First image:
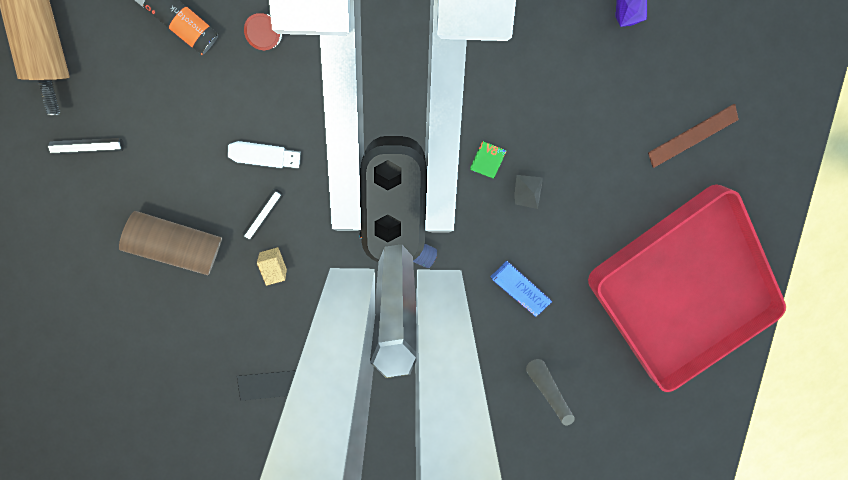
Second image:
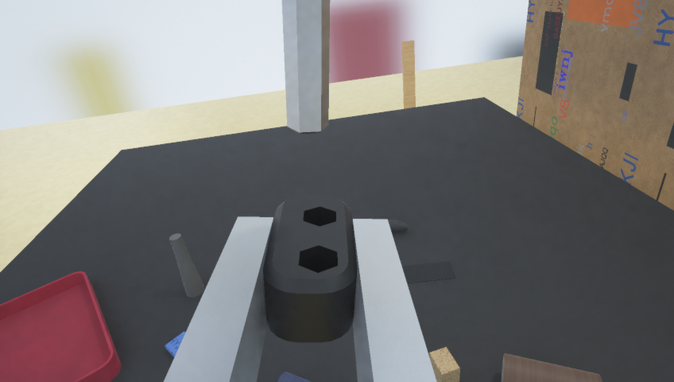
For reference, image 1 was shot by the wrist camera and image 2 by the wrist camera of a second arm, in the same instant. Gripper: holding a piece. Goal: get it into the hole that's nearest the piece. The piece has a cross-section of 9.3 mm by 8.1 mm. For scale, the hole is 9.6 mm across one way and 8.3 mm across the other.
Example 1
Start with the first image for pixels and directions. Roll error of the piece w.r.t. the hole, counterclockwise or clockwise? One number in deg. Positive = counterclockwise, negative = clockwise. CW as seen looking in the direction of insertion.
-20.2
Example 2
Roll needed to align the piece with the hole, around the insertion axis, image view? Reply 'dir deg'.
ccw 20.2
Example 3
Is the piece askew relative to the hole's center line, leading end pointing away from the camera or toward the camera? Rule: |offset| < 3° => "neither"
neither
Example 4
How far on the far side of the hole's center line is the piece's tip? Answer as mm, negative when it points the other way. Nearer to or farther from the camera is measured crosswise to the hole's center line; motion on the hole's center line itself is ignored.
-1.3
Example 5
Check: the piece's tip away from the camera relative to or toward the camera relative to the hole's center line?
toward
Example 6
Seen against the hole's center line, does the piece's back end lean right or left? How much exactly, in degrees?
0.7° right
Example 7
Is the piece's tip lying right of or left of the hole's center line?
right
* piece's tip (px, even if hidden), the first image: (395, 258)
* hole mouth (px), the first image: (387, 228)
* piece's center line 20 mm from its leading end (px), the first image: (395, 294)
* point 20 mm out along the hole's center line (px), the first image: (385, 255)
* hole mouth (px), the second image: (319, 216)
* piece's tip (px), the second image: (308, 127)
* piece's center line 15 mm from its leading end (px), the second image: (307, 58)
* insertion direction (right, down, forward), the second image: [-0.03, 0.88, 0.47]
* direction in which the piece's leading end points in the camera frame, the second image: [-0.02, 0.88, 0.48]
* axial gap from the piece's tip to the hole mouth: 23.8 mm
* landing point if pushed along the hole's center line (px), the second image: (308, 218)
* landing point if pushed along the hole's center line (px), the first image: (397, 225)
